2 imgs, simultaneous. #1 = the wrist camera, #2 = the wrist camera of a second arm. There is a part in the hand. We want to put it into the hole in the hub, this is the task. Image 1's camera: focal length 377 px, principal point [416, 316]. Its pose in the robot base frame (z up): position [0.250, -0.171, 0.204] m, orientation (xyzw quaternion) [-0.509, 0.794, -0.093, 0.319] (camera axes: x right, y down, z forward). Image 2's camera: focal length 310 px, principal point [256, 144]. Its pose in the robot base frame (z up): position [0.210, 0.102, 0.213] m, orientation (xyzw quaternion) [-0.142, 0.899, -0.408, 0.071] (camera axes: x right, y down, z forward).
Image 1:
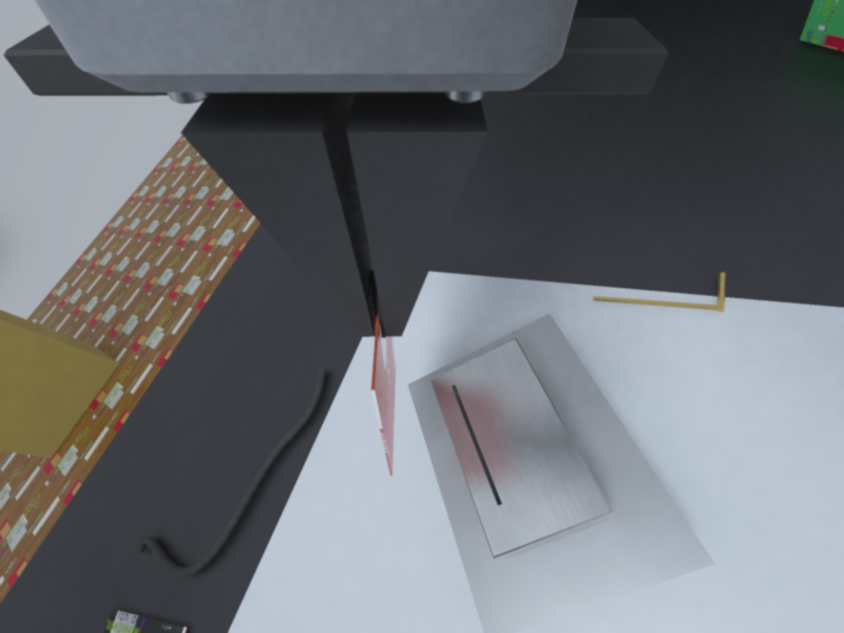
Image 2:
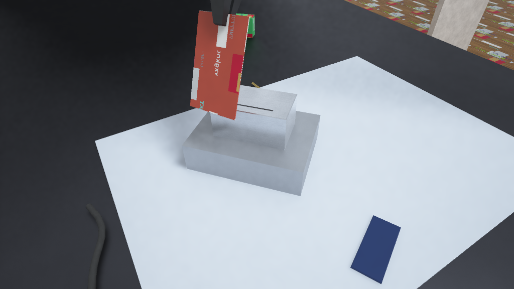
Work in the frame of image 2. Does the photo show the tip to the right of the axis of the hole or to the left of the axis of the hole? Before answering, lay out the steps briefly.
Tip at [211, 112], hole at [246, 106]
Gap along the axis ≈ 7.8 mm
Pushed straight in, it lands at [212, 119]
Its miss has a component of 34.9 px to the left
Scale that way ≈ 1.04 px/mm
Offset = 34.9 / 1.04 = 33.6 mm
So: left
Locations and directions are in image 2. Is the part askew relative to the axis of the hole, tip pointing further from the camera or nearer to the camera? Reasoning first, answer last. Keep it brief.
If it were straight, the part would be seen about 55° from end-on
It's seen about 77° from end-on
Its back end leans 77 - 55 = 22° further from the camera, so its tip points nearer to the camera
So: nearer
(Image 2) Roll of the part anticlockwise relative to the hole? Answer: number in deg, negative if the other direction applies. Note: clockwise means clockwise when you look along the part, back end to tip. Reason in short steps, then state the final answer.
Across its tip, its midline runs from [191, 106] to [233, 119]
Matched to the hole, that would run from [186, 107] to [237, 118]
So it's rolled about 16° clockwise
So: -16
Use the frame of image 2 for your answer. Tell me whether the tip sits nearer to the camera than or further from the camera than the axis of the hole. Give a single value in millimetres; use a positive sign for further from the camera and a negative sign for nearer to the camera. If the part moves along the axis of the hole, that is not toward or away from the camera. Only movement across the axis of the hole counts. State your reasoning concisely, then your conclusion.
Image 2: tip at [211, 112], hole at [246, 106]
Image 1: tip at [393, 416], hole at [474, 439]
Let g be the gap along the axis, d the offset away from image 2's camera, and s the offset to the right in image 2
s ≈ -33.6 mm
In image 2 it looks -5.0 mm out along the axis: 0.83 g + 0.56 d + 0.04 s = -5.0
In image 1 it looks 14.1 mm across the axis (down is positive): -0.99 d + 0.12 s = 14.1
Solving: g = 8.0 mm, d = -18.3 mm
So: -18.3
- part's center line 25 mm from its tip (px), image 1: [390, 393]
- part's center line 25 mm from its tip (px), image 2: [214, 85]
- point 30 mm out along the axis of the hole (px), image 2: [245, 79]
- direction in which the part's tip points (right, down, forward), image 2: [-0.16, 0.94, 0.31]
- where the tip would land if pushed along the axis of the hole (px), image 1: [400, 420]
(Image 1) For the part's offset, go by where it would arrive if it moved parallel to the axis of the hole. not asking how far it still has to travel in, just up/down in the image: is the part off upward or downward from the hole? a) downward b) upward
b
